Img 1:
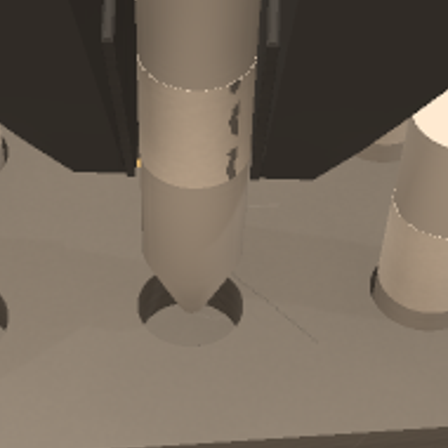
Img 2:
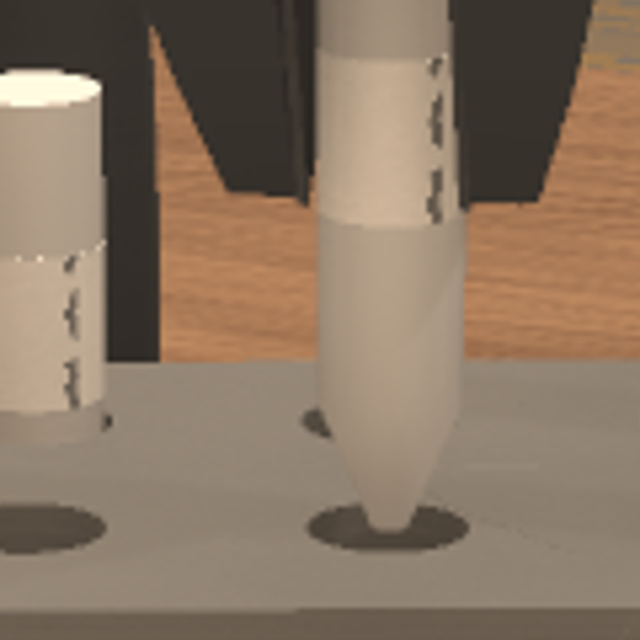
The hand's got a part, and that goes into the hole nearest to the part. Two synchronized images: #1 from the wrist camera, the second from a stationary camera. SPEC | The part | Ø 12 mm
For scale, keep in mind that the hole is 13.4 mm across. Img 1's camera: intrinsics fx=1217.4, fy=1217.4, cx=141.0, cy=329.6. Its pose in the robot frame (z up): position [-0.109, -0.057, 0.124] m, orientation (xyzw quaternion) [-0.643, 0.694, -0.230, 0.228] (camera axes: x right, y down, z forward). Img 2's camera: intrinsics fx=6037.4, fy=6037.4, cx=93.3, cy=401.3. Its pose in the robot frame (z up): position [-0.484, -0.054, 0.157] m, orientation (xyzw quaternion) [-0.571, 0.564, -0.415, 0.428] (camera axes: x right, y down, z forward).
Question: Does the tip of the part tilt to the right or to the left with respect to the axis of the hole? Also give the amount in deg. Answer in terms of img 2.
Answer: 0 deg
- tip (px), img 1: [191, 303]
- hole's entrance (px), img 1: [190, 304]
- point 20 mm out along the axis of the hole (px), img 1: [192, 194]
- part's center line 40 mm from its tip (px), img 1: [196, 54]
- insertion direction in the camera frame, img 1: [0.02, 0.61, 0.79]
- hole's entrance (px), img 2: [387, 527]
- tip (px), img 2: [389, 525]
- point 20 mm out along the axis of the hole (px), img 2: [389, 292]
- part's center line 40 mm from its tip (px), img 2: [392, 51]
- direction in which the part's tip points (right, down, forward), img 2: [0.01, 0.96, 0.29]
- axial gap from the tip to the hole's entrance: 0.2 mm
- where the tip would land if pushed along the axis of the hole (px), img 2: [389, 527]
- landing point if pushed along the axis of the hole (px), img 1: [191, 304]
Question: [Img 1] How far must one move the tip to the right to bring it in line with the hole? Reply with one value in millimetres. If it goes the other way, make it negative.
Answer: -0.2
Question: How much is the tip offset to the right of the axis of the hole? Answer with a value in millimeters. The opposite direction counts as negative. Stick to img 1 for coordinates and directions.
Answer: +0.2
